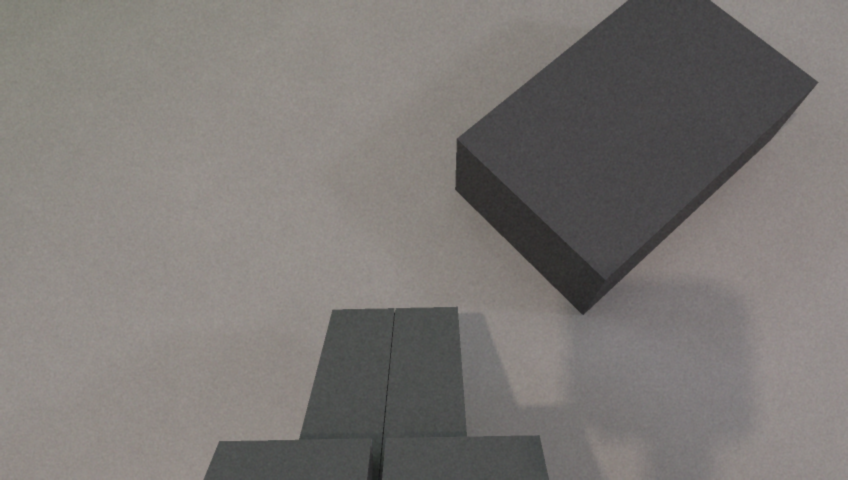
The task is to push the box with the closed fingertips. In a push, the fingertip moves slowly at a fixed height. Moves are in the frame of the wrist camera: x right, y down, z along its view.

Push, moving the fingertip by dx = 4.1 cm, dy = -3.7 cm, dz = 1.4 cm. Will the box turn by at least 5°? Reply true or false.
false

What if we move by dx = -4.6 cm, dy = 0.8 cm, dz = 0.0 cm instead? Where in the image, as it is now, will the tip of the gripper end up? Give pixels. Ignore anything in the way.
[195, 382]

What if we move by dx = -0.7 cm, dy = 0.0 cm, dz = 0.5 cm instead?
[367, 345]

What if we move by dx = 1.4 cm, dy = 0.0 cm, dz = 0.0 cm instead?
[460, 348]
